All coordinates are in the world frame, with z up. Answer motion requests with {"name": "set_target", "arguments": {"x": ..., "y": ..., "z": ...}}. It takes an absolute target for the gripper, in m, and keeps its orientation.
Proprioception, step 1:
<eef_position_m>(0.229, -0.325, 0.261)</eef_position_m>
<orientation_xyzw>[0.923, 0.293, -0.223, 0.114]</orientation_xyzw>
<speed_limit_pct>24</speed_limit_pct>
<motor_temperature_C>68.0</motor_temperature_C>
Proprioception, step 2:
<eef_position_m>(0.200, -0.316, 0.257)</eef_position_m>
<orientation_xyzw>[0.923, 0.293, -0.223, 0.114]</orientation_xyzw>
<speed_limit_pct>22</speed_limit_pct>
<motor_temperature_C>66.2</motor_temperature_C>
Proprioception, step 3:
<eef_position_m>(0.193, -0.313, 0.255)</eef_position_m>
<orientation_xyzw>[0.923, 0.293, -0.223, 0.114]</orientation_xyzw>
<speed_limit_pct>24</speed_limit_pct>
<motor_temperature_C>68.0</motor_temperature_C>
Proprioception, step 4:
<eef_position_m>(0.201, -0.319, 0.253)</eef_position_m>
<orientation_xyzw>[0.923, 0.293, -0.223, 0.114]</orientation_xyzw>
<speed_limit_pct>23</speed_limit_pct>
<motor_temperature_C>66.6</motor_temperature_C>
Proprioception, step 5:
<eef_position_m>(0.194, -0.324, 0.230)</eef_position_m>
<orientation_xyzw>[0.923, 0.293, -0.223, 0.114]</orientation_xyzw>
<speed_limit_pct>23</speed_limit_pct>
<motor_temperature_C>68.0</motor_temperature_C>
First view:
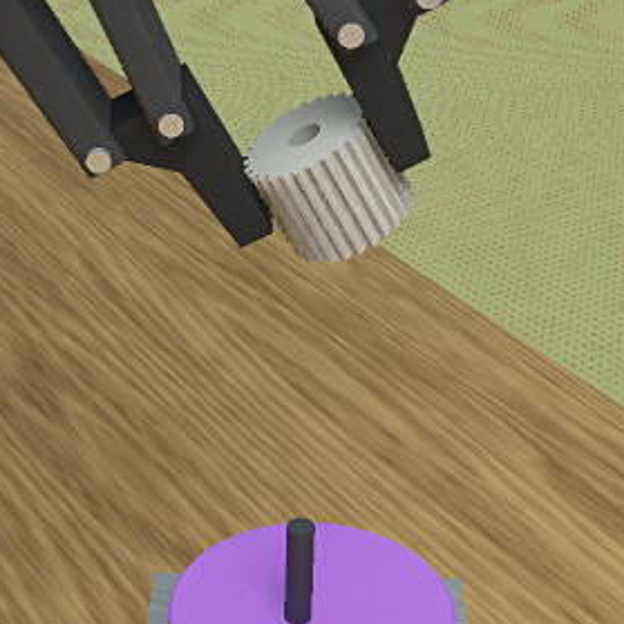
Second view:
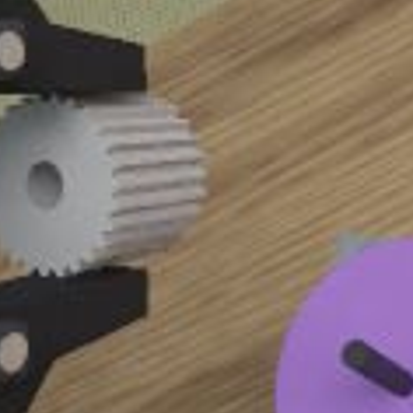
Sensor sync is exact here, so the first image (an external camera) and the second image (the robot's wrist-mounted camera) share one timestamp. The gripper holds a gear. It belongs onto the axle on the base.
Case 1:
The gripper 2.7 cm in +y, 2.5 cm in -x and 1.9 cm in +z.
{"name": "set_target", "arguments": {"x": 0.169, "y": -0.297, "z": 0.249}}
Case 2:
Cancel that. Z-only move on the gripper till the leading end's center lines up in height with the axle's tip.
{"name": "set_target", "arguments": {"x": 0.194, "y": -0.324, "z": 0.160}}
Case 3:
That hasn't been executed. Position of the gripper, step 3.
(0.193, -0.313, 0.255)
